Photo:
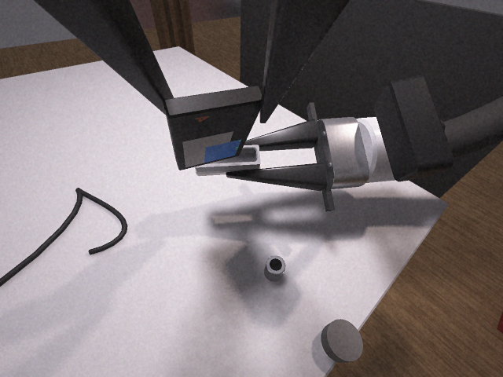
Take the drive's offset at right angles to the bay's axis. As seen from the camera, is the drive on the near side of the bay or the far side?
near

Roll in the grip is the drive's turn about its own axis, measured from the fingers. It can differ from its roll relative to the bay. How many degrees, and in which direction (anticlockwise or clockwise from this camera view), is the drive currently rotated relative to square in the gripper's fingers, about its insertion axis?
21.2°, anticlockwise

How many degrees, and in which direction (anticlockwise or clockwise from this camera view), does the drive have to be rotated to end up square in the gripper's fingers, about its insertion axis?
21.2°, clockwise

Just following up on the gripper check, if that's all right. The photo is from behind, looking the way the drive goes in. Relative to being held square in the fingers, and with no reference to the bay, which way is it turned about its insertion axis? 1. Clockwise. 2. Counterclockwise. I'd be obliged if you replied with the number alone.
2

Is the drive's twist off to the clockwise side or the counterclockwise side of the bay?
counterclockwise

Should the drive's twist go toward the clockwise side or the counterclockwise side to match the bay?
clockwise

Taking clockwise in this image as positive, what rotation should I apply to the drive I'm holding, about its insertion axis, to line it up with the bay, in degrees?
+15.1°

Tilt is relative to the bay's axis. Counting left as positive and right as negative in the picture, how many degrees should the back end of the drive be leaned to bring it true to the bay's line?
9.2°

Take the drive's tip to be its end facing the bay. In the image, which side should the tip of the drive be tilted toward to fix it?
Right

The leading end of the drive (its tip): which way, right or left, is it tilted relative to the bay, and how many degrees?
Left, 9.2°

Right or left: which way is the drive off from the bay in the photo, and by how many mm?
Left, 17 mm

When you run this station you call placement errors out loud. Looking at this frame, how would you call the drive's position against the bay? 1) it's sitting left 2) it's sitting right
1

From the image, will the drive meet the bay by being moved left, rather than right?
No
